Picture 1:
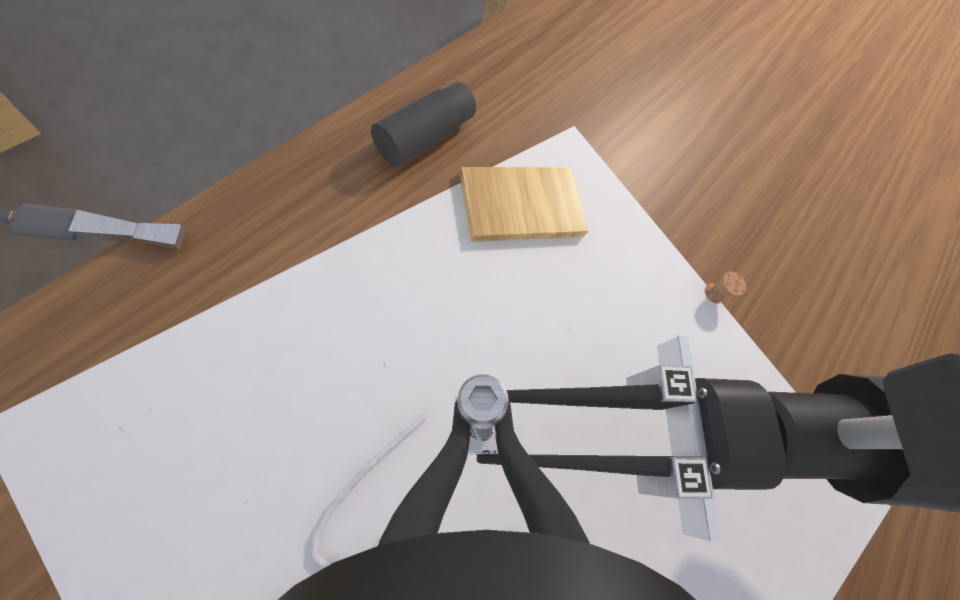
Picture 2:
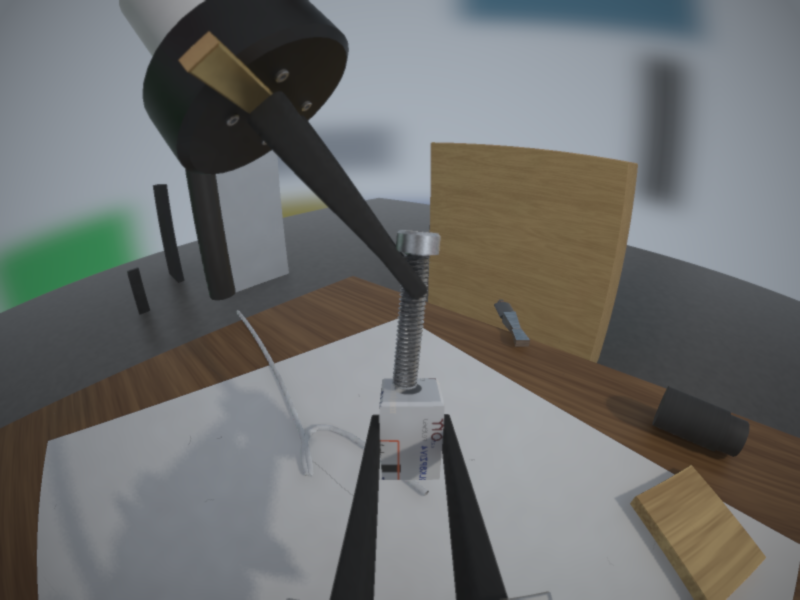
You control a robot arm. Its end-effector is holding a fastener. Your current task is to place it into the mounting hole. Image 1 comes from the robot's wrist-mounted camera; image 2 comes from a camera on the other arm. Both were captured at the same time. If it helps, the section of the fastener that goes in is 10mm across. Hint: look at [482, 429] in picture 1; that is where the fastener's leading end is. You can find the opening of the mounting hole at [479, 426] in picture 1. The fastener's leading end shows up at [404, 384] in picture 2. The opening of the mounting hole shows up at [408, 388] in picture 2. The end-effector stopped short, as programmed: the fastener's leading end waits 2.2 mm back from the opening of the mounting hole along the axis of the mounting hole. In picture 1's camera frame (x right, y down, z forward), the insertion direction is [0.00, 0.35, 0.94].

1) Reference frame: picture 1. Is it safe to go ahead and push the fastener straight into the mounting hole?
No. Swing the fastener's tail end 5 deg toward the bottom of the picture, pivoting on its leading end. Move the fastener 1.1 mm left and 1.6 mm toward the top of the picture. Then guide it straight in.
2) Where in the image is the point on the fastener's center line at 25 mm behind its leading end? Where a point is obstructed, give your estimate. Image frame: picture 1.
[482, 419]
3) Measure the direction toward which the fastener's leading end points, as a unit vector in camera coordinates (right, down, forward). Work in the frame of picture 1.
[0.00, 0.43, 0.90]
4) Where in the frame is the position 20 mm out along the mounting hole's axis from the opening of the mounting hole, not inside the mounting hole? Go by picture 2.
[408, 340]
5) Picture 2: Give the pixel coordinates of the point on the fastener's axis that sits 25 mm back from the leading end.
[410, 323]
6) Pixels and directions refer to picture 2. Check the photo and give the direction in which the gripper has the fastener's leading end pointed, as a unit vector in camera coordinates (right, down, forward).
[-0.09, 0.97, 0.21]
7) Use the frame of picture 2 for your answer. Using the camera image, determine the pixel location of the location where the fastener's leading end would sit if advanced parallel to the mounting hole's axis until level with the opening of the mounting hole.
[404, 389]
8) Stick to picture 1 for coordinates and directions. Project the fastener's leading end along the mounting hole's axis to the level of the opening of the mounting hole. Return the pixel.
[481, 430]
